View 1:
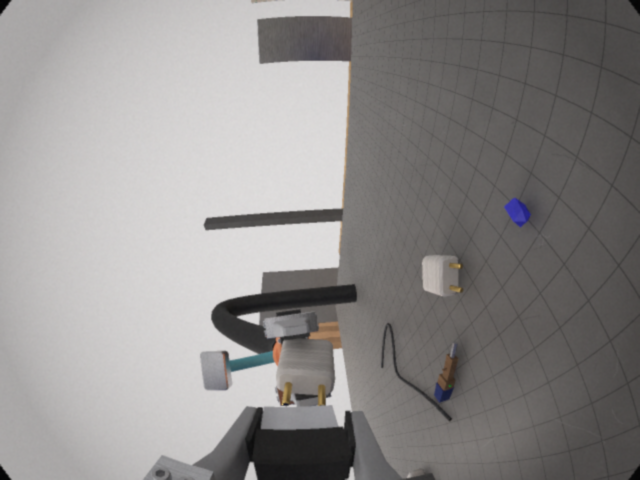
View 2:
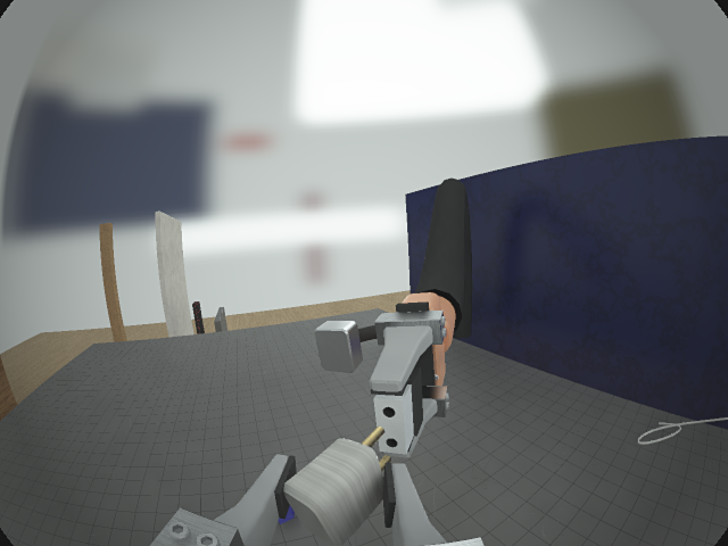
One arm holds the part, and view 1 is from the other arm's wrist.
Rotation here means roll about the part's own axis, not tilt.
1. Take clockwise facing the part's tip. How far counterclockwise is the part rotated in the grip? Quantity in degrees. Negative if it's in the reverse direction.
-17
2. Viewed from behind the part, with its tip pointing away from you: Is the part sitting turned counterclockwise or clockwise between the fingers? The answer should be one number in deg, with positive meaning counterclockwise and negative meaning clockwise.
+17
